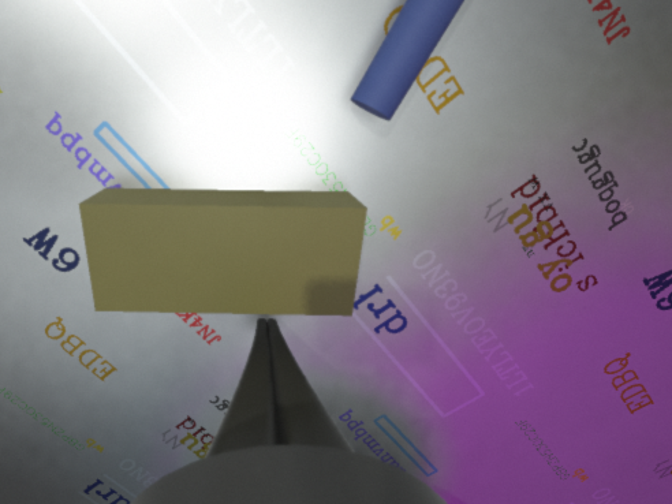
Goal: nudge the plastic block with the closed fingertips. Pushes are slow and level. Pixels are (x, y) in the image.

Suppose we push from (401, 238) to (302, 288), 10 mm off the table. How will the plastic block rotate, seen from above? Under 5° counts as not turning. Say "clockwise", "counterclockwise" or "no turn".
clockwise
